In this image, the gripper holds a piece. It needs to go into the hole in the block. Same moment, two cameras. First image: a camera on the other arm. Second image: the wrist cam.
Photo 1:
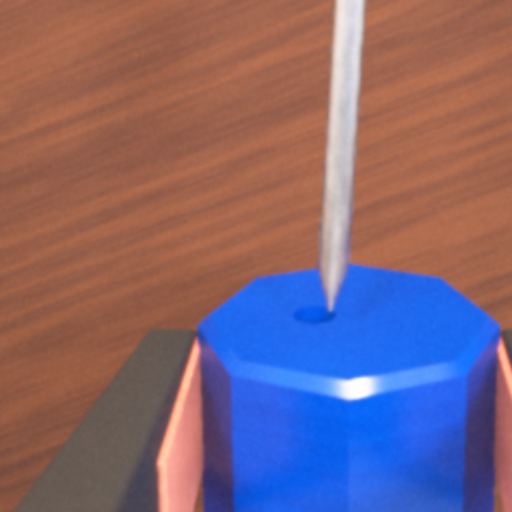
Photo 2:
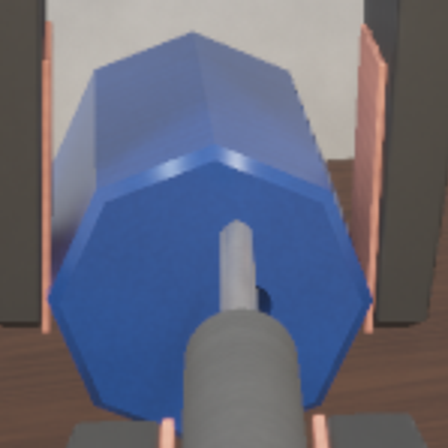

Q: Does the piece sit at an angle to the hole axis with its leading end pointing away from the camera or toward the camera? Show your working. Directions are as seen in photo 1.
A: Leading end at [330, 310]
30 mm back along its center line: [347, 38]
If it were straight, that would be at [329, 35]
The difference has a component of 2.3 px toward the camera
At about 1.76 px/mm, that's 2.3 / 1.76 = 1.3 mm
Its tail end leans asin(1.3 / 30) = 2° that way, so its leading end points away from the camera
So: Away
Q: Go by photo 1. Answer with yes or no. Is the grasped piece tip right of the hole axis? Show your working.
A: Leading end at [330, 310], hole at [314, 314]
Gap along the axis ≈ 5.9 mm
Pushed straight in, it lands at [330, 360]
Its miss has a component of 15.7 px right
Scale that way ≈ 8.75 px/mm
Offset = 15.7 / 8.75 = 1.8 mm
So: Yes
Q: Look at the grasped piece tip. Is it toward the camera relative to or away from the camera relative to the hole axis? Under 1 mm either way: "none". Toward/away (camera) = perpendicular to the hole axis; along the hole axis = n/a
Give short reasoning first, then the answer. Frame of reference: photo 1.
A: Photo 1: leading end at [330, 310], hole at [314, 314]
Photo 2: leading end at [236, 222], hole at [248, 305]
Let g be the gap along the axis, d the offset away from photo 1's camera, and s the offset to the right in photo 1
s ≈ 1.8 mm
In photo 1 it looks 0.4 mm out along the axis: 0.91 g + 0.41 d = 0.4
In photo 2 it looks -8.8 mm out along the axis: 0.4 g + 0.9 d - 0.17 s = -8.8
Solving: g = 5.9 mm, d = -12.0 mm
So: Toward
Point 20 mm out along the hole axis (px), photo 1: [313, 153]
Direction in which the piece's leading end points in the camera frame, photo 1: [-0.06, 0.96, 0.29]
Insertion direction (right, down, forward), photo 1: [0.00, 0.97, 0.25]
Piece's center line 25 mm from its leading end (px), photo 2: [239, 306]
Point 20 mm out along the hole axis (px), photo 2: [264, 384]
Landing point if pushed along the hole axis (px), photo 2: [232, 202]
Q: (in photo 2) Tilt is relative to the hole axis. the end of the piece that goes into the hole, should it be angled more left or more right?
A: left
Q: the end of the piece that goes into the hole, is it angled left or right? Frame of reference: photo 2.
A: right
